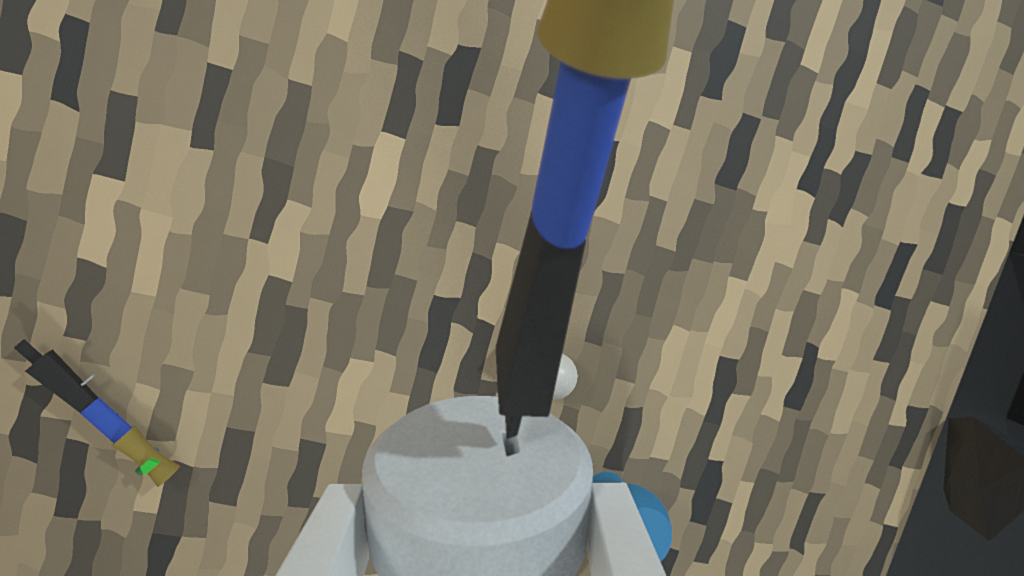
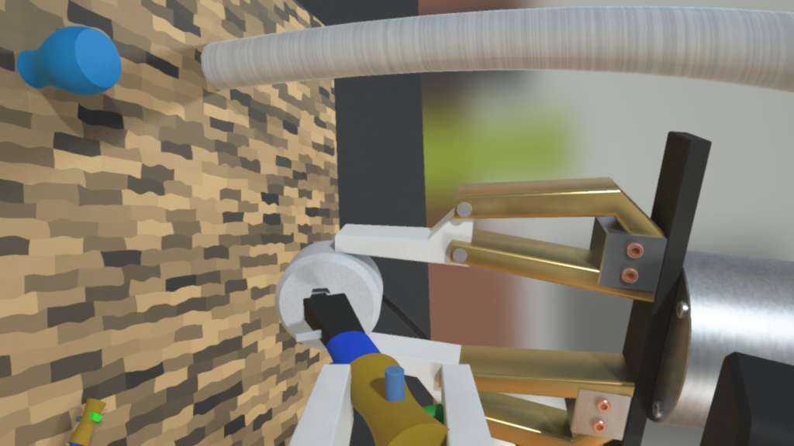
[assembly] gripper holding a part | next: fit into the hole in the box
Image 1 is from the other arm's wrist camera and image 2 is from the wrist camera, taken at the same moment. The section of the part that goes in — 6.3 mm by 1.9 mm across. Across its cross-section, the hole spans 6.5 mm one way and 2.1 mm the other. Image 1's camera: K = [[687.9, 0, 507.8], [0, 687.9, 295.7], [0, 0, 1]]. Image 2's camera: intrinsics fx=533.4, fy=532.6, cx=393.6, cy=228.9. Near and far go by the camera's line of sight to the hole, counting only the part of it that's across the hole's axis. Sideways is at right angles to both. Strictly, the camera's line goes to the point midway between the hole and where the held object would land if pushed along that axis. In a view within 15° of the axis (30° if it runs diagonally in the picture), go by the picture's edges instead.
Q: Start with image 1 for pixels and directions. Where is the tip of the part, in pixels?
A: (510, 423)

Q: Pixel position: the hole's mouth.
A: (510, 442)

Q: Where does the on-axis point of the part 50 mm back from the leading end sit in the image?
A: (573, 158)

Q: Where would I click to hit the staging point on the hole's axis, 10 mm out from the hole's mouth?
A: (511, 389)

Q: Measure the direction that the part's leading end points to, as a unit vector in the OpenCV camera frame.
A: [-0.13, 0.71, 0.70]

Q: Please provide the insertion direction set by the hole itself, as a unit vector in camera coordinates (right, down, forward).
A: [-0.01, 0.91, 0.41]

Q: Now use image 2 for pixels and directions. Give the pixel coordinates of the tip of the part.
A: (318, 296)

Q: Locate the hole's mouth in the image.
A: (320, 291)

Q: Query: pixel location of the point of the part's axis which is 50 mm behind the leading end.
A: (356, 356)

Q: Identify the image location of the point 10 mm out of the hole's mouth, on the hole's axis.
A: (314, 304)

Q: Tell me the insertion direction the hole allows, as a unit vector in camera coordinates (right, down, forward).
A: [0.04, -0.29, 0.96]

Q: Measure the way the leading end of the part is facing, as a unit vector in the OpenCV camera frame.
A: [-0.32, -0.17, 0.93]

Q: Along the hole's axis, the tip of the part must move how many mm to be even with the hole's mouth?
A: 3.8 mm

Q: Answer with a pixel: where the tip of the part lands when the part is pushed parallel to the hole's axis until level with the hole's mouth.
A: (320, 291)

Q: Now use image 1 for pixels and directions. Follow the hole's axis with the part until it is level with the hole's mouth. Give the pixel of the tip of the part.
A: (510, 442)

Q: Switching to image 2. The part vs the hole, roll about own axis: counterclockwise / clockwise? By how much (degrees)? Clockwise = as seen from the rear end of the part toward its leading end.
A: clockwise, 3°

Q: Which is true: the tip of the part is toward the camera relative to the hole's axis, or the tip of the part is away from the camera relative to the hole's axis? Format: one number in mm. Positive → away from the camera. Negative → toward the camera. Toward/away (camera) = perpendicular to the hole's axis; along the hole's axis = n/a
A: -0.1

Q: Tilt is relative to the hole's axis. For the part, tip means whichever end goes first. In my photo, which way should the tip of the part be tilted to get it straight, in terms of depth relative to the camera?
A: Toward the camera

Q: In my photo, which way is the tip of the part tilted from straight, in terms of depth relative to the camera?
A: Away from the camera

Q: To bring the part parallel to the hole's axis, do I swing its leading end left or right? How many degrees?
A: right, 16°

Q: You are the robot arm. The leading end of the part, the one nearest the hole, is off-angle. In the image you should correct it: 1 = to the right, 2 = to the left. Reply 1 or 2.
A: 1
